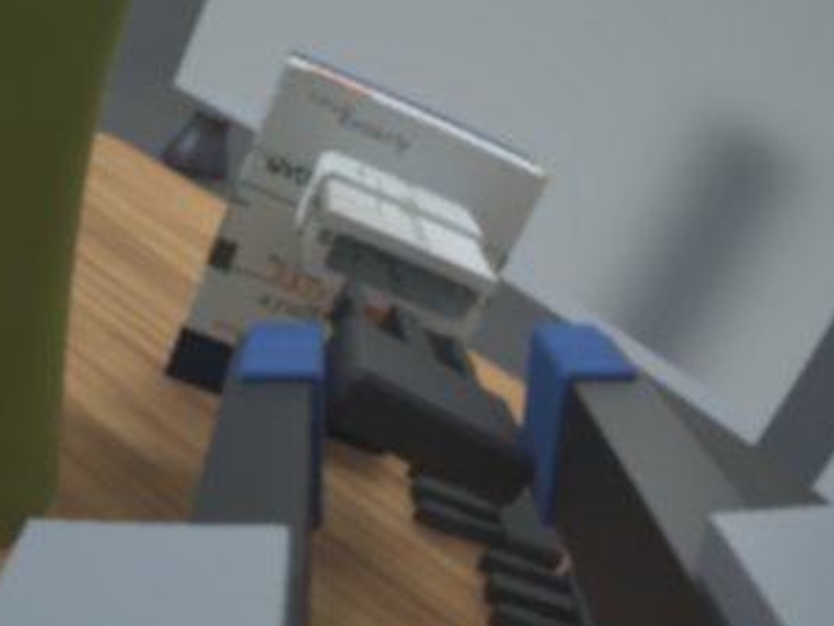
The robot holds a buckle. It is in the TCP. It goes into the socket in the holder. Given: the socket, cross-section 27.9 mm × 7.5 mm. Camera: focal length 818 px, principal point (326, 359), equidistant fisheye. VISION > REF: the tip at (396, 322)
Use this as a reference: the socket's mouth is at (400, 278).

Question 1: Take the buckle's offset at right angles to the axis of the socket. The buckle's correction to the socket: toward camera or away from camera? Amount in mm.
Toward camera, 6.0 mm.

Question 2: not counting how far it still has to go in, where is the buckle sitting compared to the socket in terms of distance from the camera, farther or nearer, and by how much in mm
farther, 6.0 mm

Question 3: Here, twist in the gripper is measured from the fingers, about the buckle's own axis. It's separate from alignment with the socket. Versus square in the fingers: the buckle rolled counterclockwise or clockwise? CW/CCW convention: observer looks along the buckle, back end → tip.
clockwise

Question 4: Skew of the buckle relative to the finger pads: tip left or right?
left

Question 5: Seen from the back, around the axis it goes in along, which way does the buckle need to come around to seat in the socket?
Counterclockwise

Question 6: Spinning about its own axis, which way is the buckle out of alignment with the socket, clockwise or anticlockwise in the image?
It's out clockwise.

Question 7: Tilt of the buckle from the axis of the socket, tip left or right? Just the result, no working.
left

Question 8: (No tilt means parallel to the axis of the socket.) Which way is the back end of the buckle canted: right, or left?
It's canted right.

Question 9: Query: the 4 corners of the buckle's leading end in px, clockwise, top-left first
(347, 276), (460, 339), (442, 366), (330, 304)

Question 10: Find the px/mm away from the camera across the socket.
5.3

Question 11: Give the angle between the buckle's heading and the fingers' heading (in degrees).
2.7

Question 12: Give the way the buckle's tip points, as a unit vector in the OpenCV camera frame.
[-0.04, -0.41, 0.91]

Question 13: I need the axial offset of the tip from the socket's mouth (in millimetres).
4.9

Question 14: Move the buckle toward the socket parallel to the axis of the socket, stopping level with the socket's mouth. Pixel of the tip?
(394, 312)

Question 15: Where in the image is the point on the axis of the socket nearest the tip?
(403, 288)
